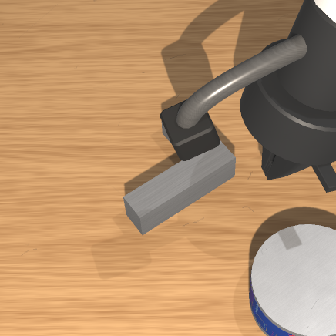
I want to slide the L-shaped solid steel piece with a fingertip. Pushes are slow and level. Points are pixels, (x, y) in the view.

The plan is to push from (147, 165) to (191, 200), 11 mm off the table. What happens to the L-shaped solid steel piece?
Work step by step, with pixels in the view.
In the view, it goes mostly right.
The center of mass is at (183, 168).
The push's line passes below the center of mass.
Pushing right, below the center of mass, turns it counterclockwise.
Answer: It slides, and turns counterclockwise by about 45° (seen from above).
